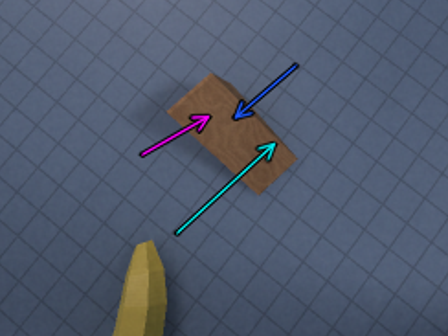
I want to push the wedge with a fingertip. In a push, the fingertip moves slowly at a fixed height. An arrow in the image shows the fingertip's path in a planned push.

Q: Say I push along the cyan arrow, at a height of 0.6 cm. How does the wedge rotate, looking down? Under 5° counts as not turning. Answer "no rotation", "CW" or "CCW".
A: CCW
